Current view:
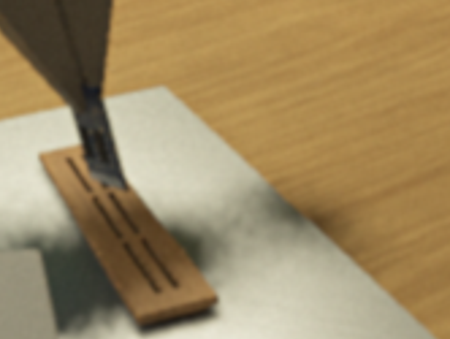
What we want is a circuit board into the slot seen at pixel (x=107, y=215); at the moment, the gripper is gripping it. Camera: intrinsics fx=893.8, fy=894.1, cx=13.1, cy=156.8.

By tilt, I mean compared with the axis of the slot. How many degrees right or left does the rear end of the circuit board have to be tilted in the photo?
10° right.

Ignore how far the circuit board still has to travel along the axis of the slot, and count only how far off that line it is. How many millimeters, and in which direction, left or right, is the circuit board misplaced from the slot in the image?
1.7 mm, right

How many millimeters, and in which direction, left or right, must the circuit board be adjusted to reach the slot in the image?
1.7 mm, left

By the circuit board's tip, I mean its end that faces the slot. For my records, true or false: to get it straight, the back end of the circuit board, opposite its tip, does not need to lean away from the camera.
True

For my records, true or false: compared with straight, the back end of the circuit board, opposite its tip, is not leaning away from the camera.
False

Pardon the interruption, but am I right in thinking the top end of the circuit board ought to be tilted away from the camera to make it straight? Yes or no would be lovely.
No

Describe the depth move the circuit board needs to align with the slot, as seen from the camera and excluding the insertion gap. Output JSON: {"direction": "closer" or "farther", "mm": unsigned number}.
{"direction": "farther", "mm": 3.9}

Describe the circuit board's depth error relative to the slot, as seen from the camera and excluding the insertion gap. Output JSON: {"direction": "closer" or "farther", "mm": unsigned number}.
{"direction": "closer", "mm": 3.9}
